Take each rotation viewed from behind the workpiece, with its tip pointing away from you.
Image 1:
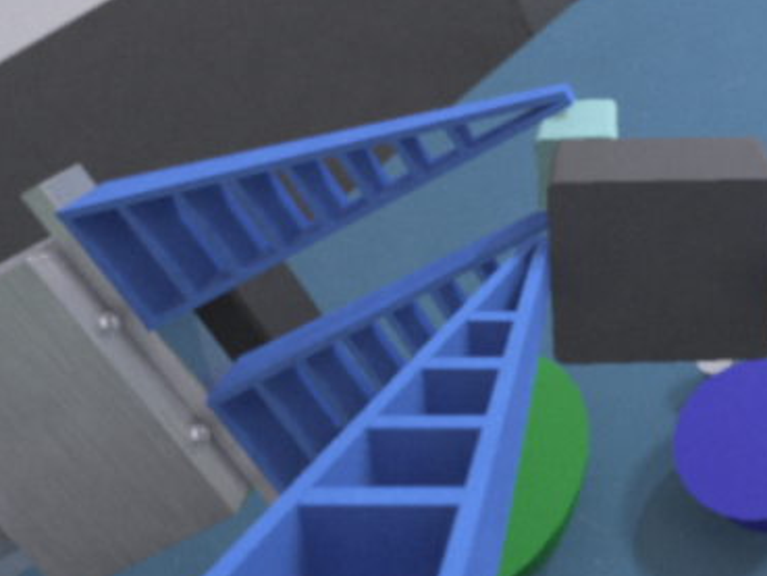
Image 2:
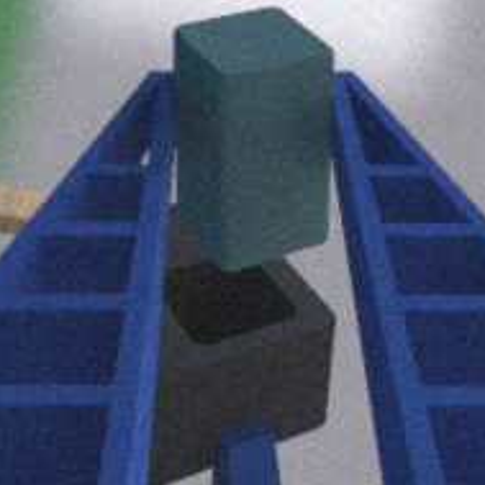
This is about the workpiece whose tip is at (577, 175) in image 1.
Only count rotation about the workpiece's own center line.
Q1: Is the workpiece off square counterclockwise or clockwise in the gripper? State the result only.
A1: counterclockwise
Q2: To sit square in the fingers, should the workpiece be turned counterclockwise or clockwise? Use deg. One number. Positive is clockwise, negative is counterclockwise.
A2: +26
